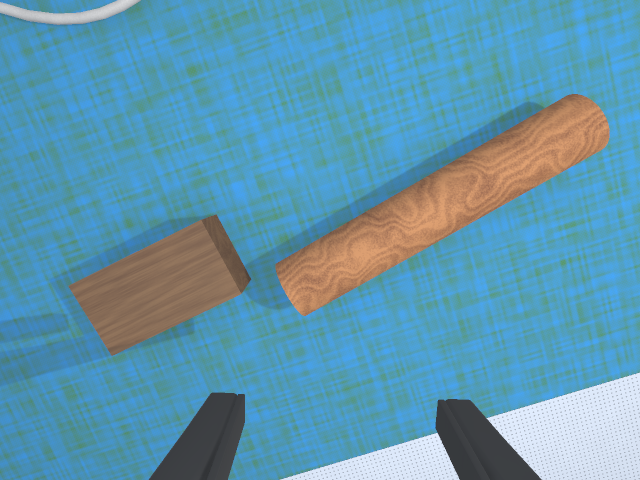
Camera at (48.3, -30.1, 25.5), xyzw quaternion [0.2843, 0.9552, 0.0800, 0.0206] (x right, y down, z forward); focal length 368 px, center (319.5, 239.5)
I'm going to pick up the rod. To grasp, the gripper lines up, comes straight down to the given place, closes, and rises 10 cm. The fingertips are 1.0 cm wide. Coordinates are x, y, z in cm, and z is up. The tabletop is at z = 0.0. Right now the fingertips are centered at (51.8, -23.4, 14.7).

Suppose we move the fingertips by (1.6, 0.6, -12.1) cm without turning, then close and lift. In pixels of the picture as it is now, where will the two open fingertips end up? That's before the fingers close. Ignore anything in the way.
(266, 312) and (361, 315)

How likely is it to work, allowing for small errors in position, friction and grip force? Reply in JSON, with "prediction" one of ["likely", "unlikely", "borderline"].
{"prediction": "unlikely"}

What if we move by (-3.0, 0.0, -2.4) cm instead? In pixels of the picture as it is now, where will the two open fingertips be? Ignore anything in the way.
(321, 330) and (483, 335)

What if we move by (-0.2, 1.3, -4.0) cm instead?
(283, 372) and (425, 376)

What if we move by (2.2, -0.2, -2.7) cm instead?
(210, 391) and (365, 395)

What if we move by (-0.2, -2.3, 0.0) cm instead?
(207, 349) and (403, 355)
